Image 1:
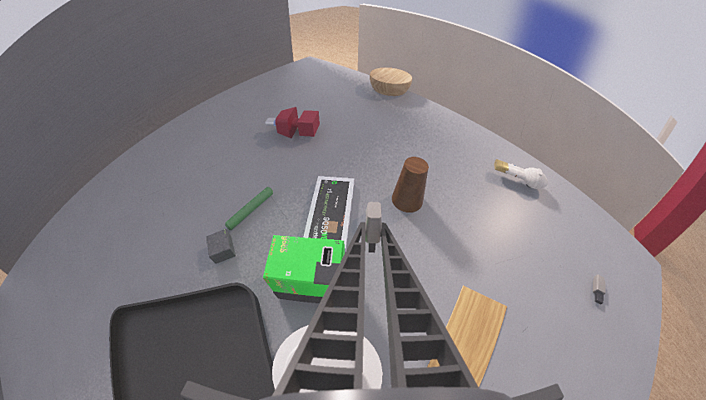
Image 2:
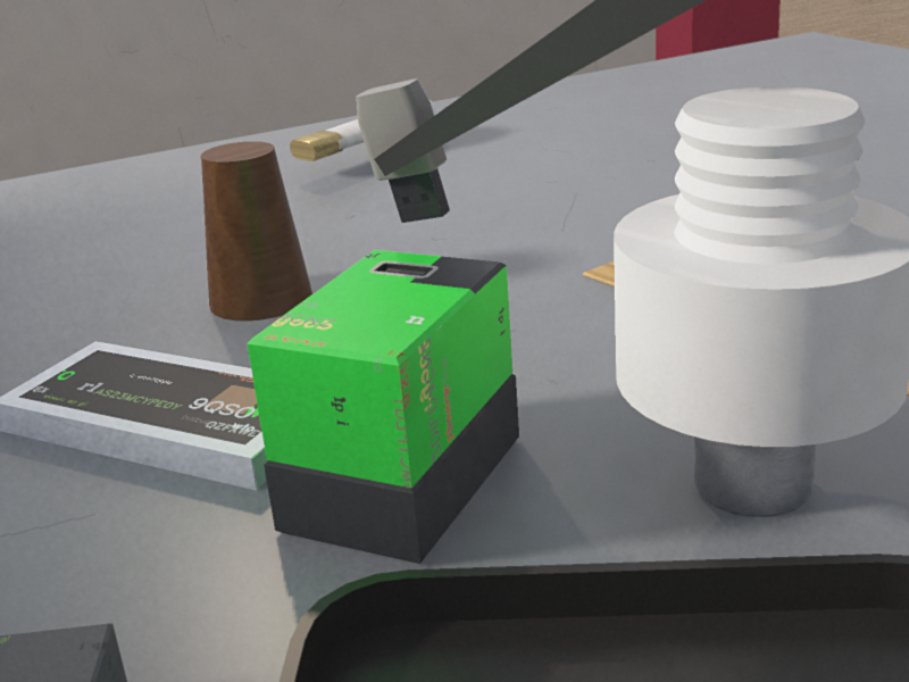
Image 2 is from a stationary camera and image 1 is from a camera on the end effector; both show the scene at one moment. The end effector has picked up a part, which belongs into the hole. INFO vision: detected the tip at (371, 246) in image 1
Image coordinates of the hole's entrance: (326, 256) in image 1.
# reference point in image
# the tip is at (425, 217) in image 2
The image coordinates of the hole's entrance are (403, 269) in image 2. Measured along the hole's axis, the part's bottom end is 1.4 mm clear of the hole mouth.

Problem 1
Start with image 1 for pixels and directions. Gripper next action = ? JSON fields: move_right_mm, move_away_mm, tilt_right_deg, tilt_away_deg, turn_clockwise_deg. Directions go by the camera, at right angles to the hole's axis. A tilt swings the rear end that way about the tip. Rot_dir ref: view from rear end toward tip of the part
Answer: {"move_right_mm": -30.3, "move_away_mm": -6.8, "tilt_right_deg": 1, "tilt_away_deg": -12, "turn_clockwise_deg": 1}
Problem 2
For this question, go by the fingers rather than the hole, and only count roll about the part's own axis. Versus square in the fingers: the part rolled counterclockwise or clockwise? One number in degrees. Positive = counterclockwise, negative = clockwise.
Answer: 0
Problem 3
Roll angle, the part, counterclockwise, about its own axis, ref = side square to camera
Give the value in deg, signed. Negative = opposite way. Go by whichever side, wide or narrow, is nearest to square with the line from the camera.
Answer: 3
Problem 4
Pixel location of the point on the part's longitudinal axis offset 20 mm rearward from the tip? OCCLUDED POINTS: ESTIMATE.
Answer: (373, 225)
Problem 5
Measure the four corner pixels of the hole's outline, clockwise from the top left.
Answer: (324, 247), (331, 248), (329, 264), (321, 264)
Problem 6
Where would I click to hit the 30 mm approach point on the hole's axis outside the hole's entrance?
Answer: (322, 232)
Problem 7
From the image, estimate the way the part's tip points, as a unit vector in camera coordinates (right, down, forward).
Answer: [-0.01, 0.77, 0.64]
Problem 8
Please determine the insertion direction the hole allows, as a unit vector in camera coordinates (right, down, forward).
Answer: [-0.02, 0.62, 0.79]
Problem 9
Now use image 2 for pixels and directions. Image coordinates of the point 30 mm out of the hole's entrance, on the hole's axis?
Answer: (390, 137)
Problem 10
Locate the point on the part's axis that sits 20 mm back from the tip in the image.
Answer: (402, 139)
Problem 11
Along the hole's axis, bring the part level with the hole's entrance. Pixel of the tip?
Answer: (426, 222)
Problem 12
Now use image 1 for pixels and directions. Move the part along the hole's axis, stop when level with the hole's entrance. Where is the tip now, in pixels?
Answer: (371, 247)
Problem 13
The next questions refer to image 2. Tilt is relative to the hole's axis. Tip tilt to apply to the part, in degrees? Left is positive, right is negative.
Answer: +11°
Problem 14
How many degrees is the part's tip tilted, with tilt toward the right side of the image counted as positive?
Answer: 11°
